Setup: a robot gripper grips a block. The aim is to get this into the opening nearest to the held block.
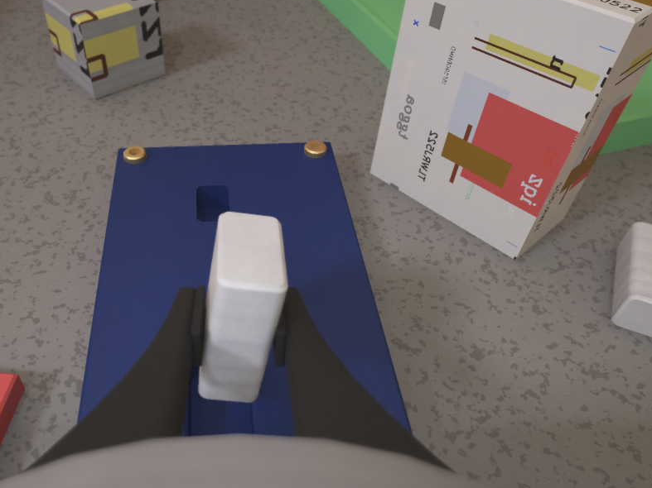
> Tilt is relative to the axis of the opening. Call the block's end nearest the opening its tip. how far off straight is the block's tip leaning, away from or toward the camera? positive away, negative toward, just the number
-6°
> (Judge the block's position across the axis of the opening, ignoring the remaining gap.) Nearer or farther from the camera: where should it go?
nearer
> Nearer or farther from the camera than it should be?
farther
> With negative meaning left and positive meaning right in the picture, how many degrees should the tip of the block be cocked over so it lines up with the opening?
9°
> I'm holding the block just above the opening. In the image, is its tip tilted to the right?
No
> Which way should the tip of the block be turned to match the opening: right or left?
Right
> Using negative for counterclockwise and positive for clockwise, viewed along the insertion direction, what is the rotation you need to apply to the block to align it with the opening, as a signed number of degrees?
-3°
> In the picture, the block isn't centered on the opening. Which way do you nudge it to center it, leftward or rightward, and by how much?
Leftward, 2 mm
